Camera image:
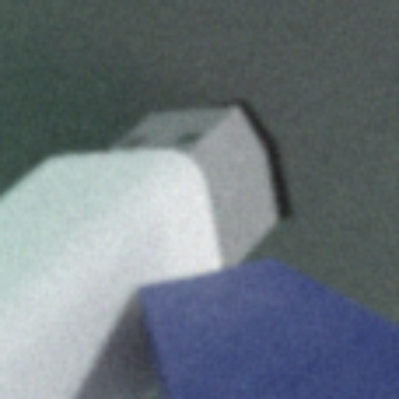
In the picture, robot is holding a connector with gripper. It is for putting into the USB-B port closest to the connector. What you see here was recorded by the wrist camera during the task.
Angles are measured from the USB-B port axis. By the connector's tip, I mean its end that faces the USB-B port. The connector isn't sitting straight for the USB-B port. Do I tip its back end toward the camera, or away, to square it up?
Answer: Toward
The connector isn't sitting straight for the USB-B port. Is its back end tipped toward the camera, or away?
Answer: Away
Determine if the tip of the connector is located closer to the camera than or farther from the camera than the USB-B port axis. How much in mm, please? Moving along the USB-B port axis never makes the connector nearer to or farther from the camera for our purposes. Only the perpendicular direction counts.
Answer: Closer, 0.7 mm
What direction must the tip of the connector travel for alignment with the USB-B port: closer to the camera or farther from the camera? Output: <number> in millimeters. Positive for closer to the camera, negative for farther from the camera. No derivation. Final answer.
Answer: -0.7
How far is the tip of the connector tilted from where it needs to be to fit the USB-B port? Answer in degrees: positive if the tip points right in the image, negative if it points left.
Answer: +18°
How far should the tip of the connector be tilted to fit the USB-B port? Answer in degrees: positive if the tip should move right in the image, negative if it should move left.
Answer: -18°
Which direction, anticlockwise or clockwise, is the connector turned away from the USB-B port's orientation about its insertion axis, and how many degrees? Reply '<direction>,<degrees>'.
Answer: clockwise,3
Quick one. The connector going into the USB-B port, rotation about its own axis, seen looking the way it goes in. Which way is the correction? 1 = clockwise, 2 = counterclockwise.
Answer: 2
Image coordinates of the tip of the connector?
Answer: [206, 166]
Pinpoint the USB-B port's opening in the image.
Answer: [210, 171]
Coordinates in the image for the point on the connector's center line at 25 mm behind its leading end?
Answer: [37, 329]
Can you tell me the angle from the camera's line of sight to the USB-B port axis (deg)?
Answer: 16°
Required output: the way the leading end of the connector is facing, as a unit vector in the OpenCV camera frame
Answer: [0.44, -0.41, 0.80]
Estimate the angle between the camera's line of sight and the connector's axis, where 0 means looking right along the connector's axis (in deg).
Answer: 29°
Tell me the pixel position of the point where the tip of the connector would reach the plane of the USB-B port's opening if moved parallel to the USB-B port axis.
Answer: [207, 159]
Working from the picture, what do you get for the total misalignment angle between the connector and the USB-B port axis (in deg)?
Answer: 19°
